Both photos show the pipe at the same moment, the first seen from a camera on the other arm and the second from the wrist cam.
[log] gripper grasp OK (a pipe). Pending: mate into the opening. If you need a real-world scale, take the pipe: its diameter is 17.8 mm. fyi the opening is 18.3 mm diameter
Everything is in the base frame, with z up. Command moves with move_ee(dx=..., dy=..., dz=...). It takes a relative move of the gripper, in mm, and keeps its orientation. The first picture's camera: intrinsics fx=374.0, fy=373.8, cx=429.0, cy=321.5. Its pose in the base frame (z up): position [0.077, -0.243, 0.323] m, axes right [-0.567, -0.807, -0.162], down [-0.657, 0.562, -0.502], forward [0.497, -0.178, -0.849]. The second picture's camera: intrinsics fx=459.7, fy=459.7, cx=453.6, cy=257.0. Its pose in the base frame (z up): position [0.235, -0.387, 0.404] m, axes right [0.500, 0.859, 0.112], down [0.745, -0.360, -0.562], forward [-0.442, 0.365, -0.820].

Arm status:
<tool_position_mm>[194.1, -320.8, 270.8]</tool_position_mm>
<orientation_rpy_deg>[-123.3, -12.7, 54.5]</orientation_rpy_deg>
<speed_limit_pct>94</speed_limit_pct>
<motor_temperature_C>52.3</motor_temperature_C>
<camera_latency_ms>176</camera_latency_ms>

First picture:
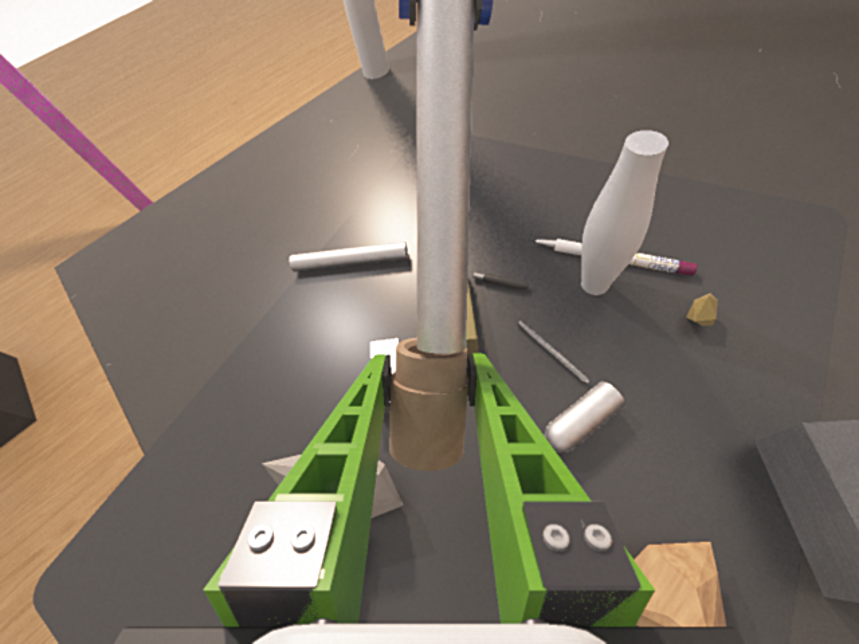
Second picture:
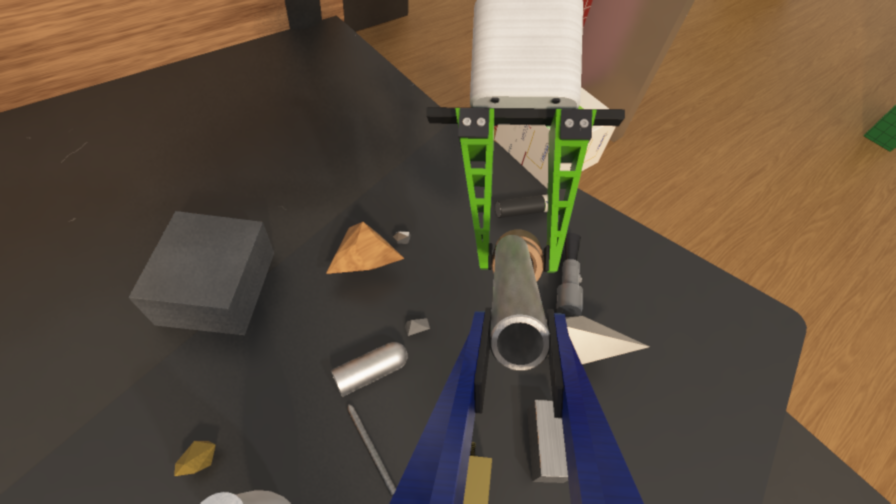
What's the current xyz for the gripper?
[194.1, -320.8, 270.8]

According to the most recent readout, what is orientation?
[-123.3, -12.7, 54.5]
